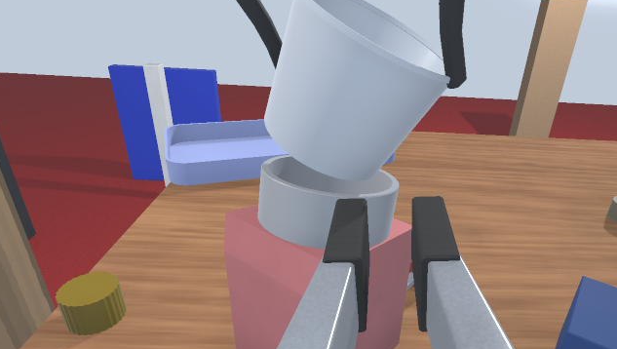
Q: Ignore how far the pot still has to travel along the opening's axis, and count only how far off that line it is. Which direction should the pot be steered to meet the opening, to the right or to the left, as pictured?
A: It should be steered to the right.

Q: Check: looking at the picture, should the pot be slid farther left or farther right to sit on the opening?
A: Farther right

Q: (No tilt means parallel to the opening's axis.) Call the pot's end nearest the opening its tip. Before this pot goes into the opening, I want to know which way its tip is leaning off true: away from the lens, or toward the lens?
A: Away from the lens

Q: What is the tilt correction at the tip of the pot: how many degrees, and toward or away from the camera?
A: 15° toward the camera

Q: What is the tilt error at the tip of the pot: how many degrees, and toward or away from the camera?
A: 15° away from the camera

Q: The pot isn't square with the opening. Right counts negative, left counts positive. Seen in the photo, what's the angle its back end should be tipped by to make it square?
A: 18°
